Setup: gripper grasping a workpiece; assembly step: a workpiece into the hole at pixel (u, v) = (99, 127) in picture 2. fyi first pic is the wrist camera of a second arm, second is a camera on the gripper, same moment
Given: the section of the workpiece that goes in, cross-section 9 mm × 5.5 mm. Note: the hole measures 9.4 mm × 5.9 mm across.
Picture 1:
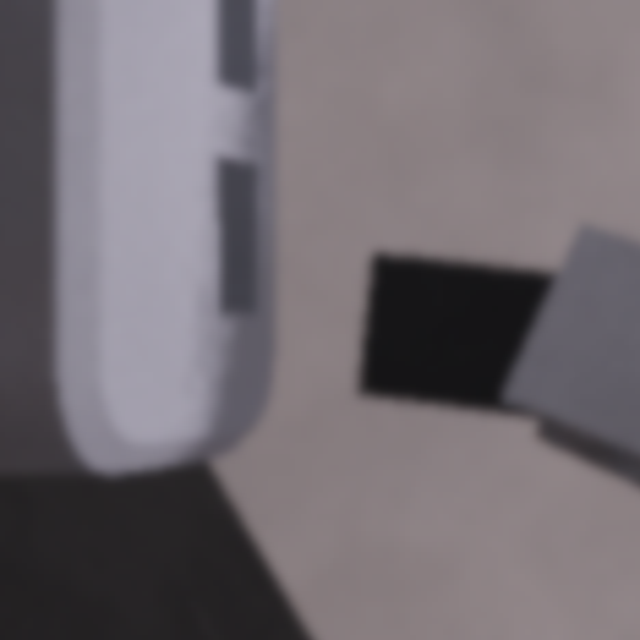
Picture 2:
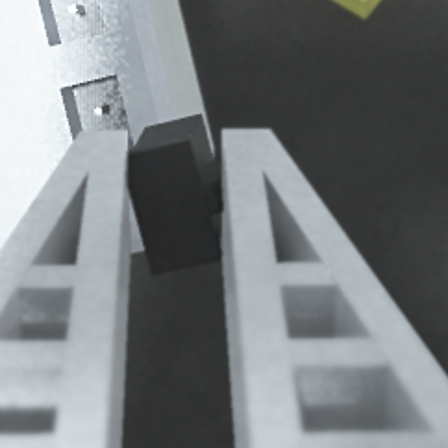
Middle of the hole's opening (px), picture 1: x=237, y=237
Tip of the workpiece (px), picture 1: x=377, y=323
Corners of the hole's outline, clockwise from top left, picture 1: x=217, y=156, x=256, y=163, x=256, y=315, x=217, y=315
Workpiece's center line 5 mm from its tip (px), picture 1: x=452, y=332
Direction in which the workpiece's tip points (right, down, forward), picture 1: [-0.97, -0.12, 0.21]
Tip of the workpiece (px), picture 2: x=185, y=164
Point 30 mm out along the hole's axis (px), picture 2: x=35, y=157
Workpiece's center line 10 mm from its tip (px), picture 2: x=177, y=190
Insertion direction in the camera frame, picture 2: [0.12, -0.10, 0.99]
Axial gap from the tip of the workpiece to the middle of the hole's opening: 5.9 mm
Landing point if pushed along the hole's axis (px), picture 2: x=191, y=158
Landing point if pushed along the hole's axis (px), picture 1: x=289, y=323
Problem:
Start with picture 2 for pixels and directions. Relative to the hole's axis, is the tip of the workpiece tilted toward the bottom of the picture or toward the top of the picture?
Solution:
Up
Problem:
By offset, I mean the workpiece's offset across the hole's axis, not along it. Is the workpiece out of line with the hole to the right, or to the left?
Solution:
right
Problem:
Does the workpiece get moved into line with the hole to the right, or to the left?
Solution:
left
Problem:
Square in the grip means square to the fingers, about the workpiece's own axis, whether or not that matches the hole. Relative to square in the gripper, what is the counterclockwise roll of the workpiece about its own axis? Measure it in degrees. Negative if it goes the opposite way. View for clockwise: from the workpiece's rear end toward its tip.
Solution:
+14
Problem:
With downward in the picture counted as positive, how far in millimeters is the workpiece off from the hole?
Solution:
+3.1 mm
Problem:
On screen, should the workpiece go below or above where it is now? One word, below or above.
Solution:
above
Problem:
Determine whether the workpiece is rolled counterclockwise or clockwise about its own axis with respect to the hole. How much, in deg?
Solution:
0°
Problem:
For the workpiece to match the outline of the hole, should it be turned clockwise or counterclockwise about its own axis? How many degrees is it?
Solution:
0°
